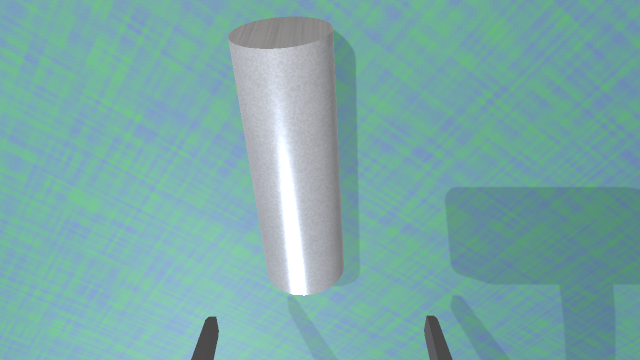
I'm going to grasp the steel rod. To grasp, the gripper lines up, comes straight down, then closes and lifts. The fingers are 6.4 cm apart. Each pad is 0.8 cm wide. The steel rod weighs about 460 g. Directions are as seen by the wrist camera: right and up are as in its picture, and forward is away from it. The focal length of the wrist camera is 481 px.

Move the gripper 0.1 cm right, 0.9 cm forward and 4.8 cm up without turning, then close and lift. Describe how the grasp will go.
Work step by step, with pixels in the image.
Open fingertips: (227, 167) and (422, 166)
Their height above the table: 1.5 cm
Way in: clear.
The fingers overlap it by 1.4 cm from their tips.
Width at the pads: 2.8 cm
Once gripped, the pads press on it about 5° from head-on.
Weight: about 460 g
Center of mass: (295, 167), 0.1 cm horizontally from the middle of where it's gripped
The pads can hold that.
Answer: It's held firmly, and lifts cleanly.
